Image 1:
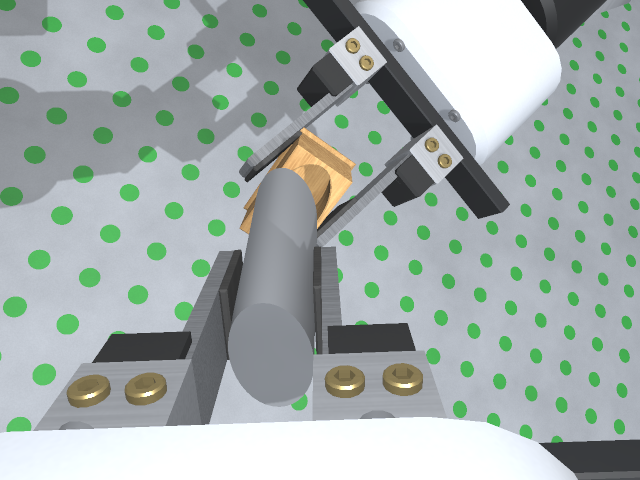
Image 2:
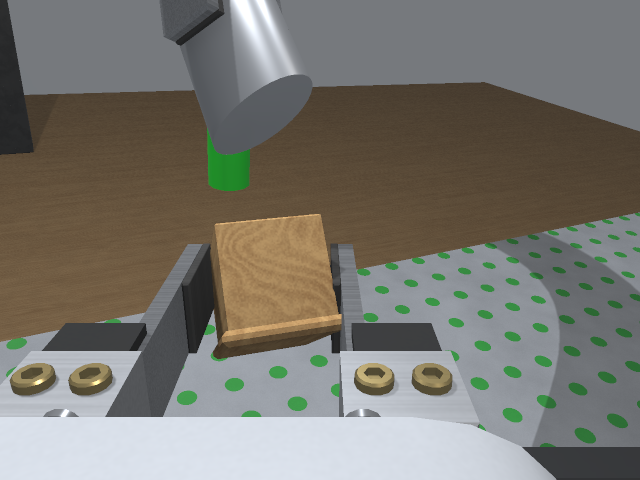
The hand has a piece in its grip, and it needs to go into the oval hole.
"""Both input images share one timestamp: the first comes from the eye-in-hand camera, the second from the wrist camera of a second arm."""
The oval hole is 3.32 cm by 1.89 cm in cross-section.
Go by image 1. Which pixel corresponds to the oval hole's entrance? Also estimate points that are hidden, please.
(294, 206)
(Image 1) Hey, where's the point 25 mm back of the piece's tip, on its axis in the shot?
(280, 271)
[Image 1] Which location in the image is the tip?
(286, 216)
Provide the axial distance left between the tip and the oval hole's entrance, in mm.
29.8
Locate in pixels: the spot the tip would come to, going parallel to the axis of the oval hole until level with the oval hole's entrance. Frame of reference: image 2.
(279, 232)
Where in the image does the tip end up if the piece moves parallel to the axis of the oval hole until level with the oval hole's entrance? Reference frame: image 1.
(293, 186)
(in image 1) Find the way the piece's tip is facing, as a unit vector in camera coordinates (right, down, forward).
[0.01, -0.59, 0.81]
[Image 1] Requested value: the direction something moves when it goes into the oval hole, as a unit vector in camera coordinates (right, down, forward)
[0.02, -0.39, 0.92]
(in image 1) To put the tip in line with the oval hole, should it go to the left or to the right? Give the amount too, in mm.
1.8 mm right
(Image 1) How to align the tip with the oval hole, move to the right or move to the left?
Right
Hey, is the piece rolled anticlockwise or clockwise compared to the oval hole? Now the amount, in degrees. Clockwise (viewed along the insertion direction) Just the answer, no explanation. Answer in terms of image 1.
39° anticlockwise
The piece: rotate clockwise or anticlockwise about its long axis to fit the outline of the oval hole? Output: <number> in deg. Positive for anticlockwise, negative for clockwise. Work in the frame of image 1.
-39
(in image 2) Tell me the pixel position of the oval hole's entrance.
(257, 241)
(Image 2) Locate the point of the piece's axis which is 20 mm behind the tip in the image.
(238, 56)
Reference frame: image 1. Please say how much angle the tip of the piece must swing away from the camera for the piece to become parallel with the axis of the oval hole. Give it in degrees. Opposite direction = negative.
13
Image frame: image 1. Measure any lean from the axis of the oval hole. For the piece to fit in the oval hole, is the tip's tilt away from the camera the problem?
No
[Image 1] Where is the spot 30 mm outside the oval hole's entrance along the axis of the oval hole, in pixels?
(288, 240)
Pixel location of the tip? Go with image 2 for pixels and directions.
(261, 117)
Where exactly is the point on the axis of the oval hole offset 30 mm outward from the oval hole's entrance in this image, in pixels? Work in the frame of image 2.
(241, 128)
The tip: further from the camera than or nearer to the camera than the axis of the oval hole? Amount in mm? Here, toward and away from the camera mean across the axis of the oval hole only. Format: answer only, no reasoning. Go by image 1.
7.1 mm nearer
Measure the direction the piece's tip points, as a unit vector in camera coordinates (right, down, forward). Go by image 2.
[0.34, 0.87, -0.36]
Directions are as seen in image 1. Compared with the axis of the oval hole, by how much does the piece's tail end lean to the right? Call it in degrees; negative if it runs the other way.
3
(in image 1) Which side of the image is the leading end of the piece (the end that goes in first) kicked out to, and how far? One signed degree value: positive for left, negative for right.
3°
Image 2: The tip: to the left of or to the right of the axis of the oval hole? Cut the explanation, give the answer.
Right
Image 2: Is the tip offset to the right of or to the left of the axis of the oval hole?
Right
